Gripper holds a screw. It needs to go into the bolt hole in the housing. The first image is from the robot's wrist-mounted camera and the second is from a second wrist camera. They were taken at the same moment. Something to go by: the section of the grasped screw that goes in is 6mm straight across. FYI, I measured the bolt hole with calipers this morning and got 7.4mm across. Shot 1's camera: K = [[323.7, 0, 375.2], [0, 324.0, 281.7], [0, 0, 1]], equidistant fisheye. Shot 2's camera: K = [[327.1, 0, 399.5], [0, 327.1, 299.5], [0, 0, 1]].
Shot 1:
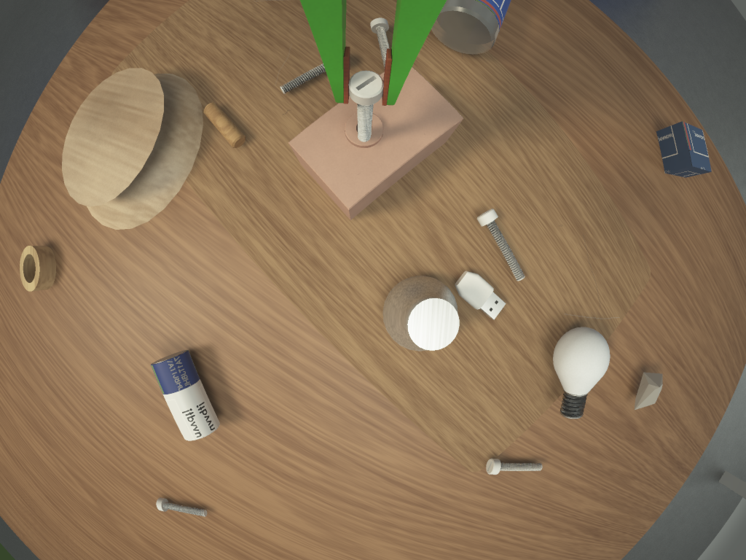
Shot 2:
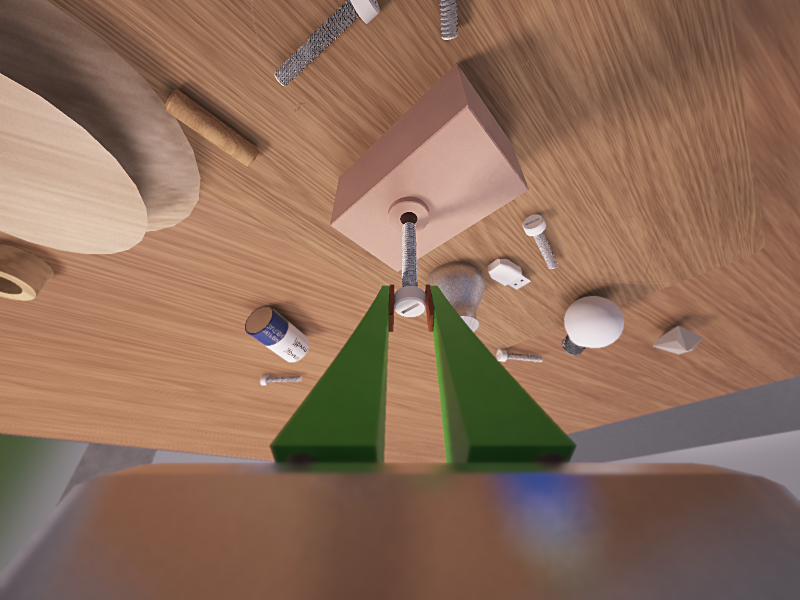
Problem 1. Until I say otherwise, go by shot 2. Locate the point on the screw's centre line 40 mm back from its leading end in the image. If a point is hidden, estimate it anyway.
[410, 299]

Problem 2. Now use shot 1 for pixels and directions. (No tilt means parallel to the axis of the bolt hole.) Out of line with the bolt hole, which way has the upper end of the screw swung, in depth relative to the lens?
Away from the lens

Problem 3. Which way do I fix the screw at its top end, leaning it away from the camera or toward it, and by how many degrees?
Toward the camera, 2°

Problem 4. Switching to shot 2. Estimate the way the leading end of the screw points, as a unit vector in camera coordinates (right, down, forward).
[0.01, -0.78, 0.62]

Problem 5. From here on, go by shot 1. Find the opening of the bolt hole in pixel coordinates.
[364, 127]

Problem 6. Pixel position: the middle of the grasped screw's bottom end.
[364, 136]

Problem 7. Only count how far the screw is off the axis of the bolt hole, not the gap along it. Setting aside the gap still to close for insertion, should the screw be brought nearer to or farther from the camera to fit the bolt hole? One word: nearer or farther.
farther

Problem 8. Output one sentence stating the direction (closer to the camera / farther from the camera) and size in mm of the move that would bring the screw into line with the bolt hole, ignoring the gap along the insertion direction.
Move it 4 mm farther from the camera.

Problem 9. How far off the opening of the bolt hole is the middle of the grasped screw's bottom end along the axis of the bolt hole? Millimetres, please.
0 mm

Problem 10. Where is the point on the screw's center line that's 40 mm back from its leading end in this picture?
[366, 89]

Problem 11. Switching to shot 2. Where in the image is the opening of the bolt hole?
[408, 218]

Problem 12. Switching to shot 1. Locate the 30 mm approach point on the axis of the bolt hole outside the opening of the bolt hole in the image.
[366, 96]

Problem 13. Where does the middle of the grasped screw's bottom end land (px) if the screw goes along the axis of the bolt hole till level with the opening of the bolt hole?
[364, 136]

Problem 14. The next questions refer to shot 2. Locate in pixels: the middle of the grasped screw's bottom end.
[409, 227]

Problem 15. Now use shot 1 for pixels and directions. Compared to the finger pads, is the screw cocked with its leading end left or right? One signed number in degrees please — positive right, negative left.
0

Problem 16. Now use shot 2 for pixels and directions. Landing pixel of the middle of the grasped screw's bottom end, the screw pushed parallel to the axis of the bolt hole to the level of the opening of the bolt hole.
[409, 226]

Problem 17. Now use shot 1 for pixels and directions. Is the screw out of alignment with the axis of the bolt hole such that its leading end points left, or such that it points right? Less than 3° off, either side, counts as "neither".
neither

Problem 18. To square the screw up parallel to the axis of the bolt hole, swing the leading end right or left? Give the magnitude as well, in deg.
0°

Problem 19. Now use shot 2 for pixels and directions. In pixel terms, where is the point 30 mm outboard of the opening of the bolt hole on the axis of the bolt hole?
[410, 272]
